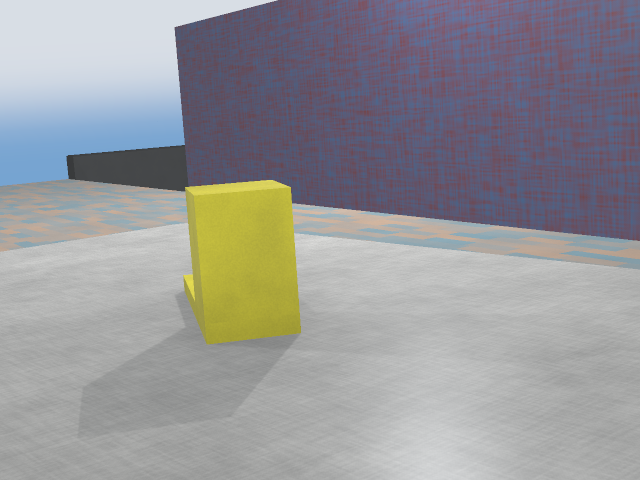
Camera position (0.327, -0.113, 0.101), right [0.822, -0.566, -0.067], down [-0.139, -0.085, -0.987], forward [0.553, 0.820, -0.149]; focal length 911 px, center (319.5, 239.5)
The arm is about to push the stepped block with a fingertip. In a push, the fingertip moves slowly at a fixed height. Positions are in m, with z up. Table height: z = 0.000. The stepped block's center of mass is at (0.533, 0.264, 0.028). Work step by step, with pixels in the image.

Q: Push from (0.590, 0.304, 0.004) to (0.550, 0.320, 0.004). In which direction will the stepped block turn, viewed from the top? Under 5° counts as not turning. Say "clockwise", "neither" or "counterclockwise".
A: Center of mass: (238, 264)
Path: (295, 282) to (217, 291)
Looking along the push, its line passes 0.058 m right of the center of mass.
Pushing on the right turns it counterclockwise.
Answer: counterclockwise
